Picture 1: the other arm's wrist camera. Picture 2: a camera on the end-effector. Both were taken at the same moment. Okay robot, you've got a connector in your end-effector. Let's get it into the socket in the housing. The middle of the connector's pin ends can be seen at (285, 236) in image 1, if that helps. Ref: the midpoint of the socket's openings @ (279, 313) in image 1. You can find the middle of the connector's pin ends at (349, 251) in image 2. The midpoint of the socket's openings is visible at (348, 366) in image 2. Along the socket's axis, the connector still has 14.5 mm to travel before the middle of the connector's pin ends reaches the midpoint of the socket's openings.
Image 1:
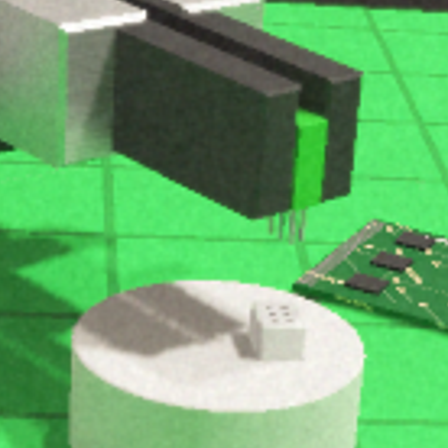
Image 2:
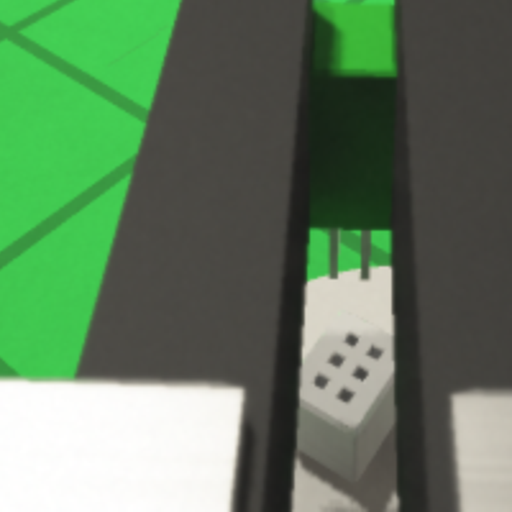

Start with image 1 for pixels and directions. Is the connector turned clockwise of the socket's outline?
No.

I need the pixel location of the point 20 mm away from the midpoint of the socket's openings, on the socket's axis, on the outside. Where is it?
(288, 206)

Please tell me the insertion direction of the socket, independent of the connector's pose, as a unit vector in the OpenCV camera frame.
[-0.10, 0.87, 0.48]

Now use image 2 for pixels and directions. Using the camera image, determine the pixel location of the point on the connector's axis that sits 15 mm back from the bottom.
(352, 109)

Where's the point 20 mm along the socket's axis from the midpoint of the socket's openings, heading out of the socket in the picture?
(351, 201)

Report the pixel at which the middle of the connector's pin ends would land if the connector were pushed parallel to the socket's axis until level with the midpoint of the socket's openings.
(347, 366)

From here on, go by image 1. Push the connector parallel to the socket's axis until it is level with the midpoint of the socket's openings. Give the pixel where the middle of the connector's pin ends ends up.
(279, 313)
